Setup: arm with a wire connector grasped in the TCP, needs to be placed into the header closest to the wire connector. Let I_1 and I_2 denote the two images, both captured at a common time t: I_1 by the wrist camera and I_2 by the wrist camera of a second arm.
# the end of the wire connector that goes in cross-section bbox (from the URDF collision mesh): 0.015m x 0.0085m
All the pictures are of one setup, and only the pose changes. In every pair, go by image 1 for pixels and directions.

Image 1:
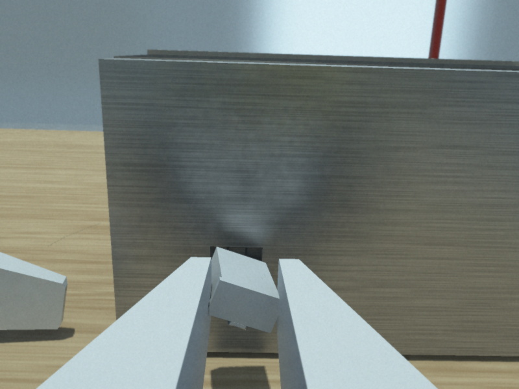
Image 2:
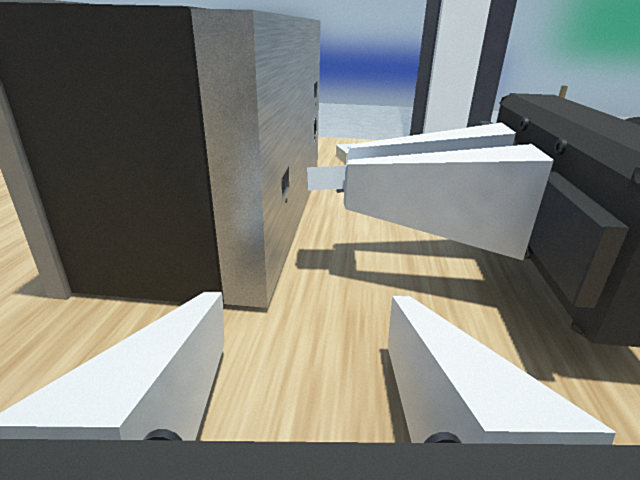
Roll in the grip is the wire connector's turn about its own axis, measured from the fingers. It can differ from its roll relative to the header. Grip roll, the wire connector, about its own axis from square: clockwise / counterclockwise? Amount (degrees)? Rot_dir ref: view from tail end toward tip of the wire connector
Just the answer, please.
clockwise, 20°
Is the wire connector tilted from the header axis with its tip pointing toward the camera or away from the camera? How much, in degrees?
away, 4°
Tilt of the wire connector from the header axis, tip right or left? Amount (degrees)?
left, 7°
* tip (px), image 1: (235, 267)
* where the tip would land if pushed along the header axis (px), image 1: (236, 255)

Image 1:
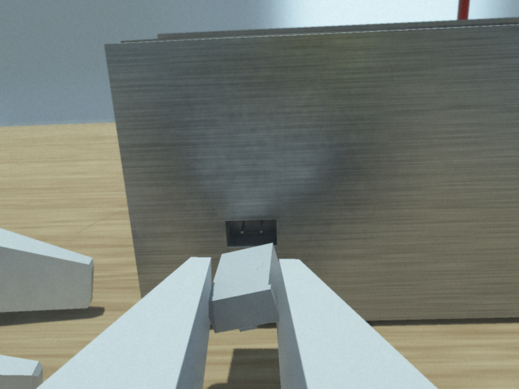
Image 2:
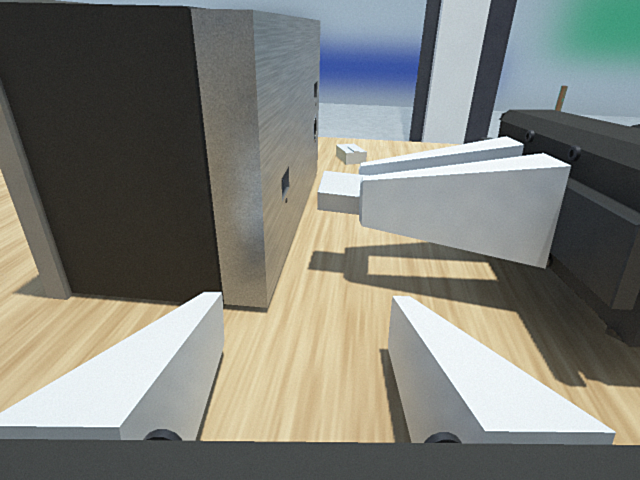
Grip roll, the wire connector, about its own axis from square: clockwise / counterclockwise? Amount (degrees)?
counterclockwise, 18°
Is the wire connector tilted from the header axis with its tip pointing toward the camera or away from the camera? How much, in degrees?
toward, 2°
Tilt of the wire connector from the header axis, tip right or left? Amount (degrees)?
right, 3°
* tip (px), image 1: (251, 260)
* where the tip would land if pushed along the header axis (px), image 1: (253, 240)

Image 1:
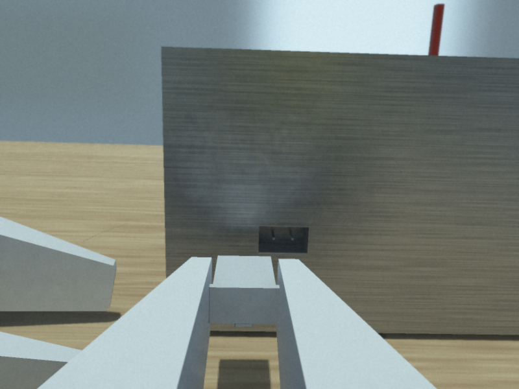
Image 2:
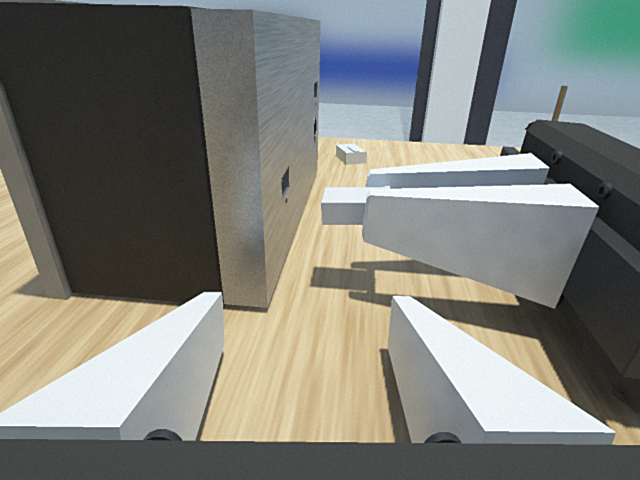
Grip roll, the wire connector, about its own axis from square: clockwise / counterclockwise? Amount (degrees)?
0°
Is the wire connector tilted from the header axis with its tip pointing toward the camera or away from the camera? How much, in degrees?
away, 4°
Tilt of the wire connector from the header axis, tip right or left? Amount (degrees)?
left, 1°
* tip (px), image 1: (244, 269)
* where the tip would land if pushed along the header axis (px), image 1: (244, 249)

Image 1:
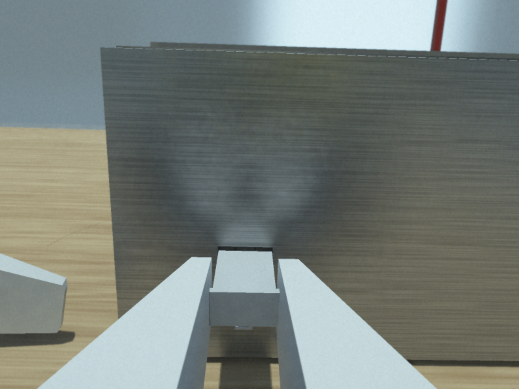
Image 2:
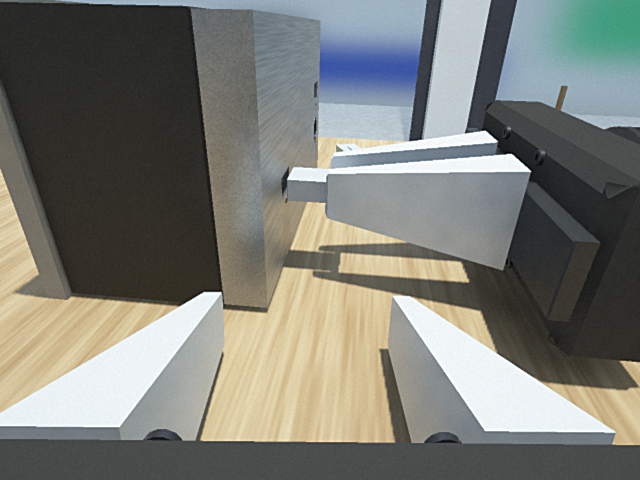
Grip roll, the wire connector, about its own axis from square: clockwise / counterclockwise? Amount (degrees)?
0°
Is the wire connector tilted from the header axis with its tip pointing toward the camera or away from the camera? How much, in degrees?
0°
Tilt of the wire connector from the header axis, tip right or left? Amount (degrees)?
0°
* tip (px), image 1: (244, 264)
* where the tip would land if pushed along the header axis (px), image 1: (245, 261)

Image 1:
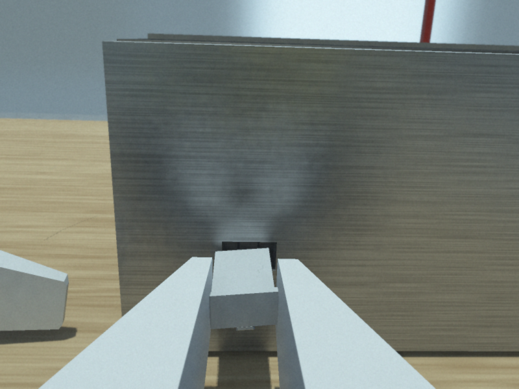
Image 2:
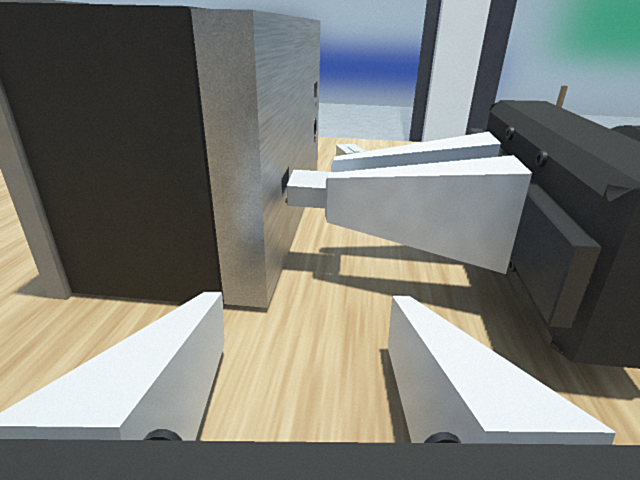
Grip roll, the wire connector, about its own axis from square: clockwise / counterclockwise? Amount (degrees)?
counterclockwise, 5°
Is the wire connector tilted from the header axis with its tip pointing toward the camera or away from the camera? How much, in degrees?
toward, 1°
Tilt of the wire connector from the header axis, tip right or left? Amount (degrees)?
0°
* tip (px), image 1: (242, 262)
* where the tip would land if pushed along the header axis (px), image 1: (242, 259)

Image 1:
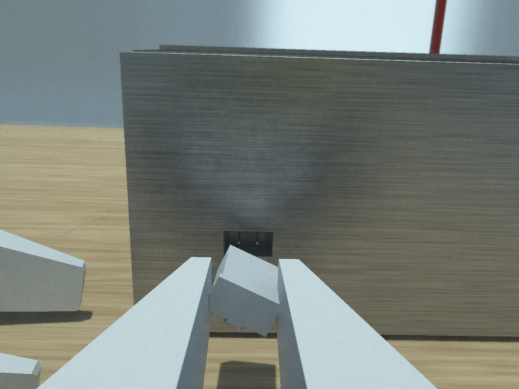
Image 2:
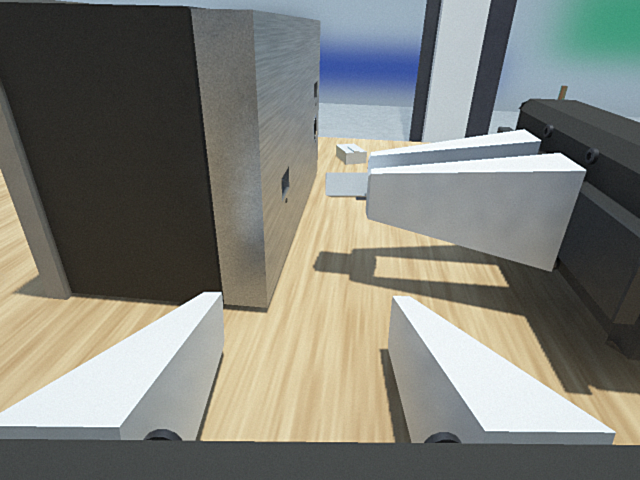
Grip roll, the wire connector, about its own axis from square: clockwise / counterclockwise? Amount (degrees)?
clockwise, 24°
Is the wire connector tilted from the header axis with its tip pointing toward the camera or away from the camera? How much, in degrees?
away, 4°
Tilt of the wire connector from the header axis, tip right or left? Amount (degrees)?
right, 2°
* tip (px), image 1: (247, 268)
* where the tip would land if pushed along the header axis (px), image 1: (247, 244)
